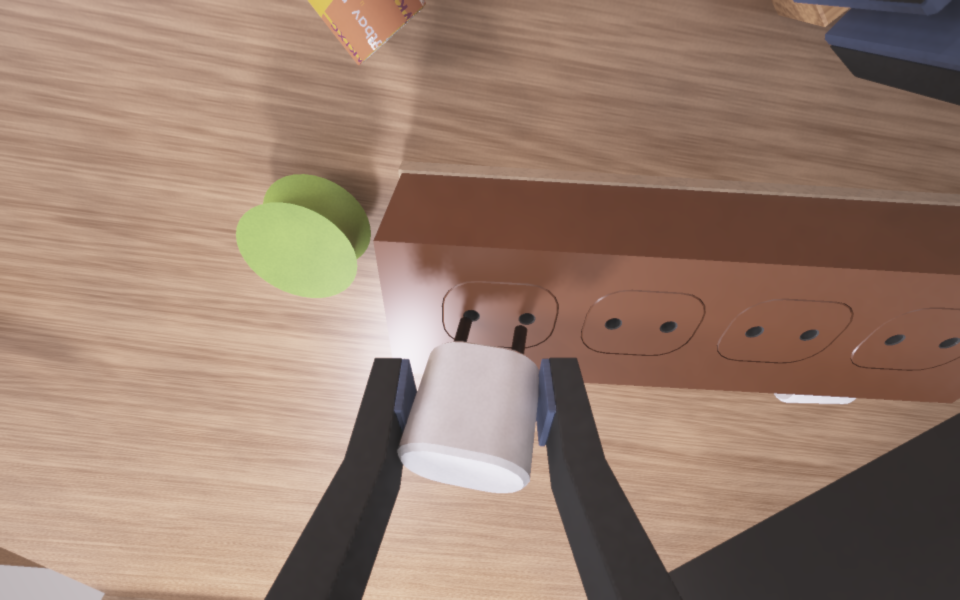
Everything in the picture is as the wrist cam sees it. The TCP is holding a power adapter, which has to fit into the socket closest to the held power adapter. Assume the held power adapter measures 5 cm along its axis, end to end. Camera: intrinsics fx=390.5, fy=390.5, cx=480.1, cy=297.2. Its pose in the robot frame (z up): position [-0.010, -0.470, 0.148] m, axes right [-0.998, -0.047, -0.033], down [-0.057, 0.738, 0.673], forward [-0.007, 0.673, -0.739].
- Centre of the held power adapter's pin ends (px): x=493, y=324
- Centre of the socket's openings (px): x=499, y=317
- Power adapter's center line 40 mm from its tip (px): x=469, y=436
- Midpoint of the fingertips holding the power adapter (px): x=476, y=378
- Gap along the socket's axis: 2 mm
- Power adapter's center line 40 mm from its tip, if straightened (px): x=492, y=432
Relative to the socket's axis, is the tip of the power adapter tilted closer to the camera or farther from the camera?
Closer
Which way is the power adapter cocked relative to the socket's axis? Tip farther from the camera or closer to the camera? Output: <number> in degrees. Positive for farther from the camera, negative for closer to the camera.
-4
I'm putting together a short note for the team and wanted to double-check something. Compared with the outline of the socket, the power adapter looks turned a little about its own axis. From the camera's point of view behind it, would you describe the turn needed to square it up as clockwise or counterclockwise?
Clockwise
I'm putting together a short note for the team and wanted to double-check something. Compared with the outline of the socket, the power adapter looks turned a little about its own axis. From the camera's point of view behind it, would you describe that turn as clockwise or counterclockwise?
Counterclockwise
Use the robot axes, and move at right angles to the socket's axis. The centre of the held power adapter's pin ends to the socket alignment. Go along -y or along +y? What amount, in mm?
-y, 2 mm
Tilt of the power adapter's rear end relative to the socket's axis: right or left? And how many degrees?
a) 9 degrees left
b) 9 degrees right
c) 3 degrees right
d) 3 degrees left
a
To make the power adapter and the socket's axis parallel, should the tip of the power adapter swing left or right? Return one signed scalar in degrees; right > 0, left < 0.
-9
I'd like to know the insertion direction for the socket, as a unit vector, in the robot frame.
[0.00, 0.00, -1.00]
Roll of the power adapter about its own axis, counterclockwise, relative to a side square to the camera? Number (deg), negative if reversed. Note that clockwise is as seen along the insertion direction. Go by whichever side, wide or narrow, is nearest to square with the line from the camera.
+6
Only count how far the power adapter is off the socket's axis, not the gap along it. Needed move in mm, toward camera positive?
1 mm
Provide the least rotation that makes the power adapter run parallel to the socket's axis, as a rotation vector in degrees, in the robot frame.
[5, -9, 0]
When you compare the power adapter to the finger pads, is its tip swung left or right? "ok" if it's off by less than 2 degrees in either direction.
Right
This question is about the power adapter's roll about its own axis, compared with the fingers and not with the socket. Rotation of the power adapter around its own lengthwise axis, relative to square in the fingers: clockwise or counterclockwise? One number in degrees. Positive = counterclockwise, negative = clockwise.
0
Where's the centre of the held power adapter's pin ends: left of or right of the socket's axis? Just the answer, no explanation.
Left
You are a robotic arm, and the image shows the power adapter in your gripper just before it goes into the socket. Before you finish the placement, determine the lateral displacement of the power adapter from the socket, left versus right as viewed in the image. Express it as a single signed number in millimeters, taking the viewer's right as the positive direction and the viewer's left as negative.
-2 mm
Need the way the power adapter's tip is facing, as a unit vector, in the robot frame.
[-0.15, -0.09, -0.98]
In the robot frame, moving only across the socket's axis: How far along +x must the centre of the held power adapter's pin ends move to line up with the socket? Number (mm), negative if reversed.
-2
